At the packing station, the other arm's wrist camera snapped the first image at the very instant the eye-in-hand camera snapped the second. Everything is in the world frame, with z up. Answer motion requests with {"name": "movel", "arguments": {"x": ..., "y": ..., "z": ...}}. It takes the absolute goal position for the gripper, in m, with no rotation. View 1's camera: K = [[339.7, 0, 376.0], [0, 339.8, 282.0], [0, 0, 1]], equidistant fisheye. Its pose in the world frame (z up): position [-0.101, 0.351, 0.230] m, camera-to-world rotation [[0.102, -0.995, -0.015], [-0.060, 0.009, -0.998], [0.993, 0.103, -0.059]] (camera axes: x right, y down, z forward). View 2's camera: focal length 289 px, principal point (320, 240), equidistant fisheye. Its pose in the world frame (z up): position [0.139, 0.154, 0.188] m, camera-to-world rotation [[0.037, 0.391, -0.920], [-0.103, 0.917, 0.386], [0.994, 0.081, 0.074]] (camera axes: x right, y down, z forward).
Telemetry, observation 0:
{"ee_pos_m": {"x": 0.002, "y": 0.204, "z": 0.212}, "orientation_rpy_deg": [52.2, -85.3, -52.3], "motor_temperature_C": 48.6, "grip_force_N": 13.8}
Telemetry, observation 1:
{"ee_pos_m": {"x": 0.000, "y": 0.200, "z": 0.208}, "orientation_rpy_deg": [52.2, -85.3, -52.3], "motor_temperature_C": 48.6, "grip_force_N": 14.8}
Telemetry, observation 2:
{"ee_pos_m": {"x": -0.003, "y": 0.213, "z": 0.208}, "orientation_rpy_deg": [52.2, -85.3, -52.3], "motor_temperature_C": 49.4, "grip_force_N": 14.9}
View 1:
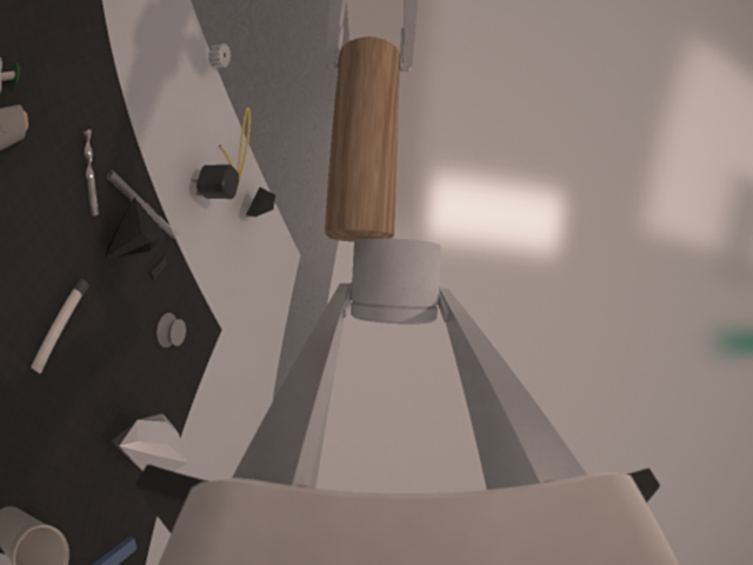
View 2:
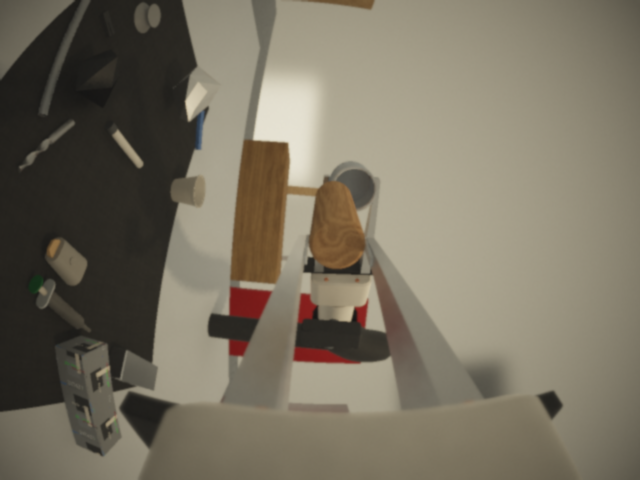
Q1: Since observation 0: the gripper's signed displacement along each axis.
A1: {"x": -0.005, "y": 0.009, "z": -0.004}
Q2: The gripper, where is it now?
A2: {"x": -0.003, "y": 0.213, "z": 0.208}
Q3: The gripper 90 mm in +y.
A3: {"name": "movel", "arguments": {"x": -0.003, "y": 0.303, "z": 0.208}}
